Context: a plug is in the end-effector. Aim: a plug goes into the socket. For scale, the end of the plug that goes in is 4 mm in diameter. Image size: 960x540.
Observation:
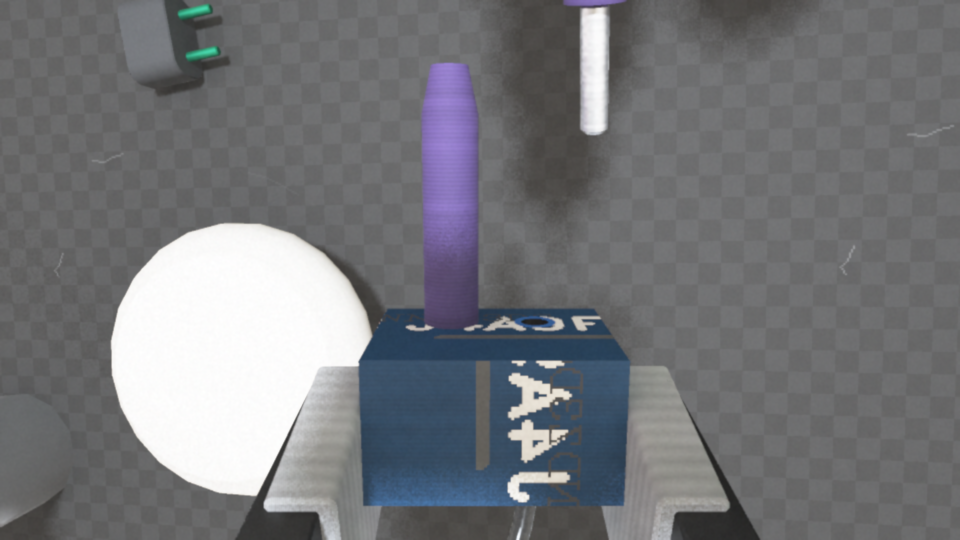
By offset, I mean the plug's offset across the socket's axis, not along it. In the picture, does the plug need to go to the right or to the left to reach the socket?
It needs to go to the left.

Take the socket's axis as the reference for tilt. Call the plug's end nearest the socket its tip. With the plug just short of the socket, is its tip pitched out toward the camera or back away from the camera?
Back away from the camera

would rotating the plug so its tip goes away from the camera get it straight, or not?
no

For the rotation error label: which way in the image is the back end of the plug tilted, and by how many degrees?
Left, 2°
